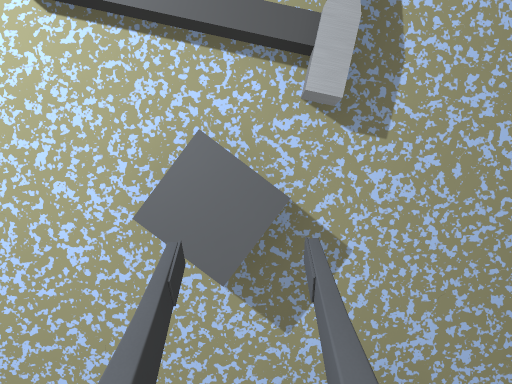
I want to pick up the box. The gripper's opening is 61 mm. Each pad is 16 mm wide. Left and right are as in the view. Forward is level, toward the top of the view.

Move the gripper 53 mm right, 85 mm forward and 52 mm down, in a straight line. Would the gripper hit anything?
No

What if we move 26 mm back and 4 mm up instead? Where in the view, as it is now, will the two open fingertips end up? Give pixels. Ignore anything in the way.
[182, 306] and [305, 303]

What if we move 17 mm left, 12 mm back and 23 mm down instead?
[164, 264] and [269, 262]

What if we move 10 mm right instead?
[202, 252] and [323, 249]

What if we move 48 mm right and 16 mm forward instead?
[278, 221] and [400, 217]
